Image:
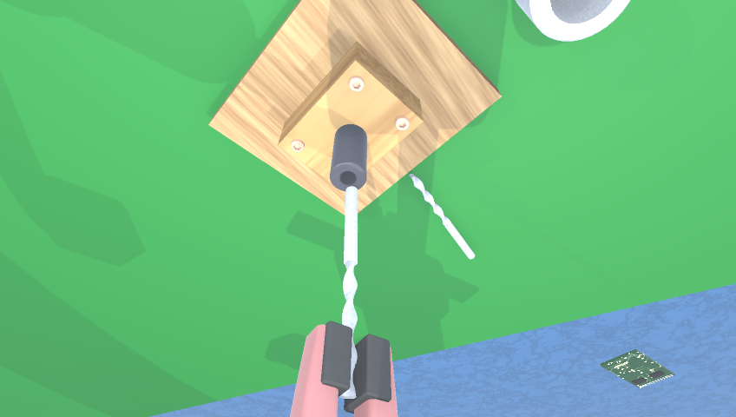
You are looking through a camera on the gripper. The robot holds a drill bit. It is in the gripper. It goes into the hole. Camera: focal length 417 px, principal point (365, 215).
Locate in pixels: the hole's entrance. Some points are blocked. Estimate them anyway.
(348, 178)

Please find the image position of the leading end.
(351, 189)

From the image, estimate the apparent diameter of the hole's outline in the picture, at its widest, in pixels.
17 px

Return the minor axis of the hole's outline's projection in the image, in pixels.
14 px

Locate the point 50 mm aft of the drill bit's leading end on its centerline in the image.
(349, 327)

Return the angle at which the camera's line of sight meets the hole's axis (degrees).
38°

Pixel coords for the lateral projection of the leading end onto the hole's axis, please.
(347, 181)

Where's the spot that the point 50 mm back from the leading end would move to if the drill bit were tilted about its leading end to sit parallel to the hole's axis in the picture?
(344, 318)

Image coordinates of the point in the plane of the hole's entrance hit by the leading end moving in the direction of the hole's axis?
(352, 186)

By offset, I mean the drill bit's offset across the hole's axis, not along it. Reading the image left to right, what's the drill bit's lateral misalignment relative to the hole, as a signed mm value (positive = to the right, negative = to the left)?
+1.5 mm

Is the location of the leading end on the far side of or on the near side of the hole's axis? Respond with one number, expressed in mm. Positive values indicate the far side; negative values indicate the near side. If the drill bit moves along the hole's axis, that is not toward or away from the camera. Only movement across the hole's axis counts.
3.5

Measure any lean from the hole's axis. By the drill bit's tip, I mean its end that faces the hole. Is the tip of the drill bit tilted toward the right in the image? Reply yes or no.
no

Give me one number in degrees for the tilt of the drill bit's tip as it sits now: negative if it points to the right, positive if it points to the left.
+2°

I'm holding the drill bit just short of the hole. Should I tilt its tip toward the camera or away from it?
Away from the camera.

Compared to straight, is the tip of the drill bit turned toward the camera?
Yes

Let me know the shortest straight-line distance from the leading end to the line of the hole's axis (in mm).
3.8 mm
